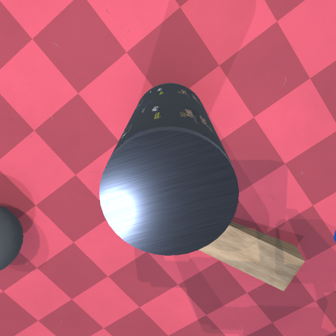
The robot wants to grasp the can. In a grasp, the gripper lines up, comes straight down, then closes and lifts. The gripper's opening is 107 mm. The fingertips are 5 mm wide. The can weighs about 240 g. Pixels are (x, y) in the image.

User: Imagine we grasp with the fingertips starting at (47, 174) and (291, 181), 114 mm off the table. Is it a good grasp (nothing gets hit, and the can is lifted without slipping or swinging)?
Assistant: Yes
